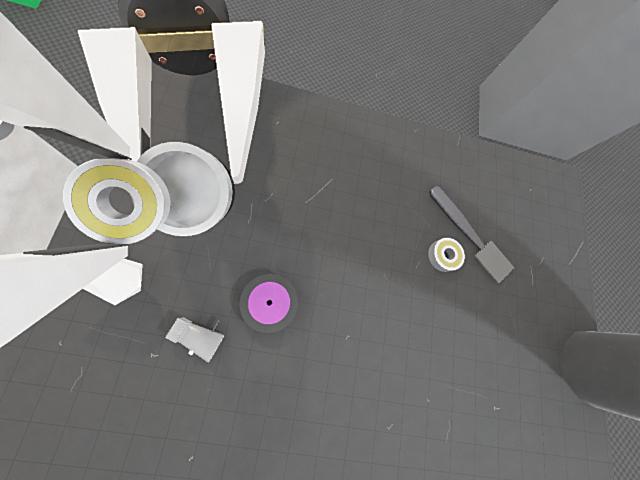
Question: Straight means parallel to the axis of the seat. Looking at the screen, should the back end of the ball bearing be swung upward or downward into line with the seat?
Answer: upward

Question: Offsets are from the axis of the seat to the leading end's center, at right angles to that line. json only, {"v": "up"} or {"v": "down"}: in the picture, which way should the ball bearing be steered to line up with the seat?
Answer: {"v": "up"}

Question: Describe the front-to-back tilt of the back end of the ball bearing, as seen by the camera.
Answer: Leaning toward the camera

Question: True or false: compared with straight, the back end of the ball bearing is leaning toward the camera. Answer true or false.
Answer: true

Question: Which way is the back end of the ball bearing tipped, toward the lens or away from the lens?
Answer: Toward the lens

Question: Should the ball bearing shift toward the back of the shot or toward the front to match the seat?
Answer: Toward the front
